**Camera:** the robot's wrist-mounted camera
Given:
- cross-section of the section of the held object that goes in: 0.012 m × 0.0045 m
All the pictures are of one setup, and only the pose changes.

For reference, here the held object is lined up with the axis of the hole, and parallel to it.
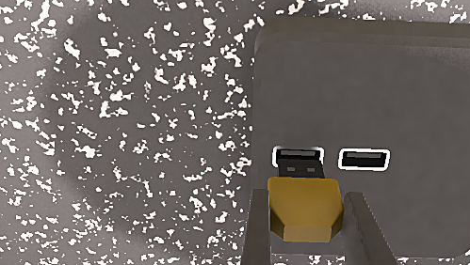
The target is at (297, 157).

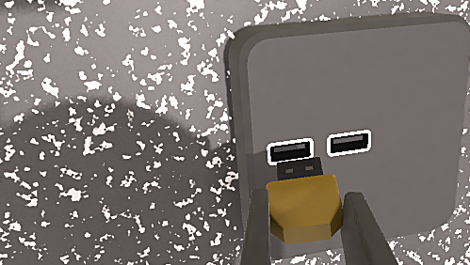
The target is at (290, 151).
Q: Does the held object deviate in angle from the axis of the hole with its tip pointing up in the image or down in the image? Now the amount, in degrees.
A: Up, 11°
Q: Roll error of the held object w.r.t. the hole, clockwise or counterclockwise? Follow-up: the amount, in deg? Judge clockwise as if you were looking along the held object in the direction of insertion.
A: Counterclockwise, 7°
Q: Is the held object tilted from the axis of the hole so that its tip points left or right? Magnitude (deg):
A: Right, 15°
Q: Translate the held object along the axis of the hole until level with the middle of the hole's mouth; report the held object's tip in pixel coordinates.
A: (285, 152)
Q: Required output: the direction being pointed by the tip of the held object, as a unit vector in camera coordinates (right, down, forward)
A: [-0.01, -0.56, 0.83]

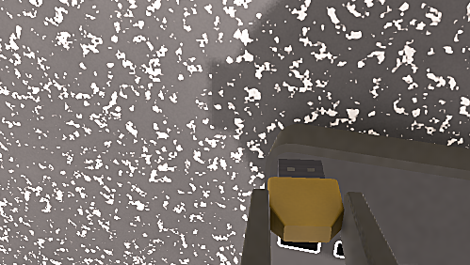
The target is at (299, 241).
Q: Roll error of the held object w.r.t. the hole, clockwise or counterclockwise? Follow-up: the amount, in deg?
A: Counterclockwise, 1°
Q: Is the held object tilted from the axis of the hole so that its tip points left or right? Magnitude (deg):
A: Left, 13°
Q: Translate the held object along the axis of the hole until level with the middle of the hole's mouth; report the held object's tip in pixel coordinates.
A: (305, 148)
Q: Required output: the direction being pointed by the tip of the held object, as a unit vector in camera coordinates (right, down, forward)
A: [-0.01, -0.56, 0.83]
